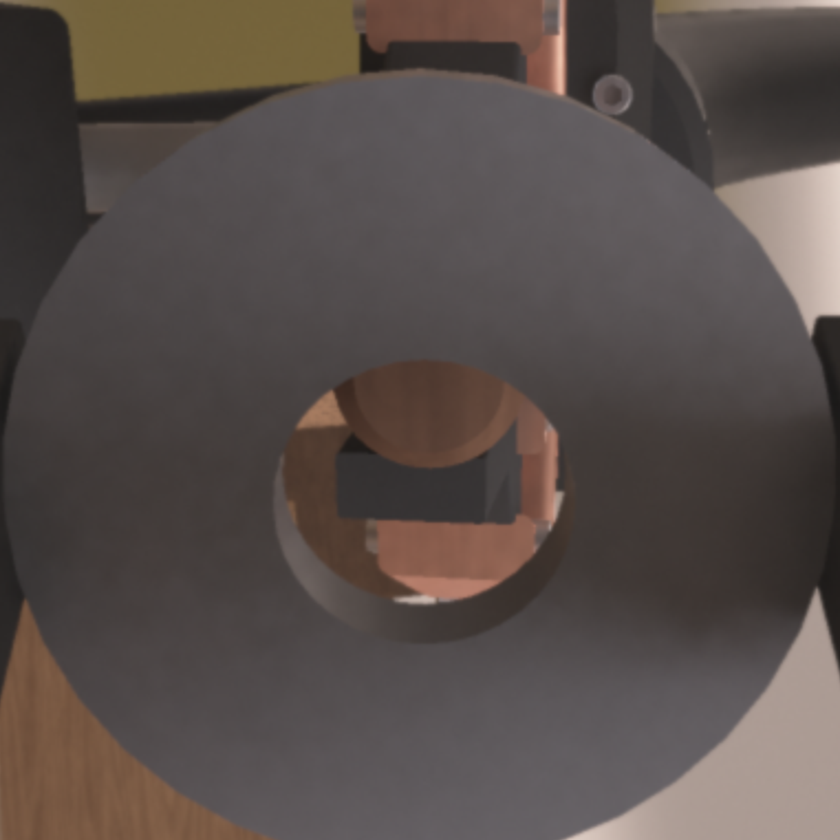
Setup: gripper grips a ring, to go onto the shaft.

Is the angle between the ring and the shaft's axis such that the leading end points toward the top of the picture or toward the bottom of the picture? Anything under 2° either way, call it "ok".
ok
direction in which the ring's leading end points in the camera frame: [-0.05, -0.34, 0.94]
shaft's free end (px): (429, 381)
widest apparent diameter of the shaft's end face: 150 px
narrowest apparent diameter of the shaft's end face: 144 px
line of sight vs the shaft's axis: 15.2°
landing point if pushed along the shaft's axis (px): (428, 369)
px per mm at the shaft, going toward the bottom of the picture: 11.6
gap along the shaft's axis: 27.2 mm

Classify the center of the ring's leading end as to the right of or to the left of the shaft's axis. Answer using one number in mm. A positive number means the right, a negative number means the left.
0.0

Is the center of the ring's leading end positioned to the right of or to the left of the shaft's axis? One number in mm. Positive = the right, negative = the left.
0.0
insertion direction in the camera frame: [-0.03, -0.34, 0.94]
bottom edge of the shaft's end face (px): (430, 452)
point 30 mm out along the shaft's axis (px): (424, 502)
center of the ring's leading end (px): (424, 473)

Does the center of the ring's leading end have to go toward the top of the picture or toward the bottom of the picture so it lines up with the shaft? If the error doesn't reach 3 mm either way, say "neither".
neither
